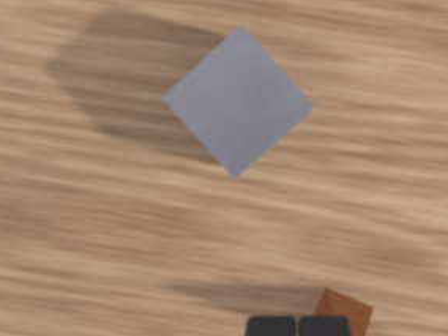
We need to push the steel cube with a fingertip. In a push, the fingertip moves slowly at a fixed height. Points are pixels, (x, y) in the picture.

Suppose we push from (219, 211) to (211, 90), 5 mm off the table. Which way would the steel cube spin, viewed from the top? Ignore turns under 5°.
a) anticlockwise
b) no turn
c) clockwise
c
